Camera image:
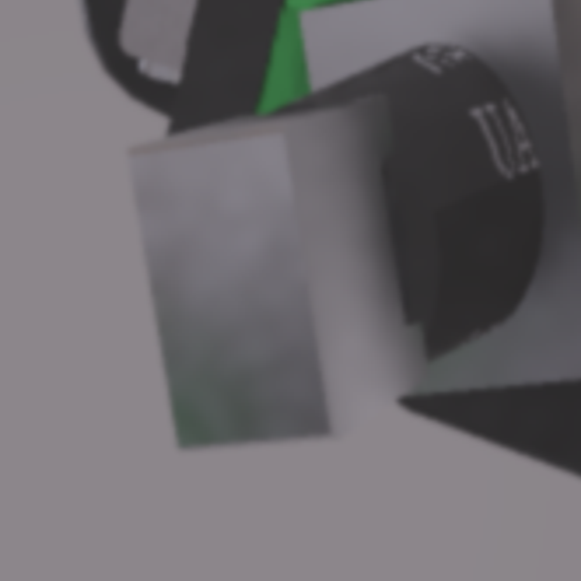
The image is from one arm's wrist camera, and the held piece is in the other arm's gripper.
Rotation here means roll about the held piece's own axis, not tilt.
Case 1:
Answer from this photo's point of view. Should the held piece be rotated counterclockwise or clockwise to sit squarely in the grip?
clockwise

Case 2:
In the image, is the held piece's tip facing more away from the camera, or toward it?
toward

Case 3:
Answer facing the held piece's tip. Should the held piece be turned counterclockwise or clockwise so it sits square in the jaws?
clockwise

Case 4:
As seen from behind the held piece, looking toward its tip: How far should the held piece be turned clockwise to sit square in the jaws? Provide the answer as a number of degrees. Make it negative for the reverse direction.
-26.8

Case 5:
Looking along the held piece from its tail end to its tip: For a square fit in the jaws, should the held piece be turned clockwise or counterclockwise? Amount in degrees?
26.8° counterclockwise
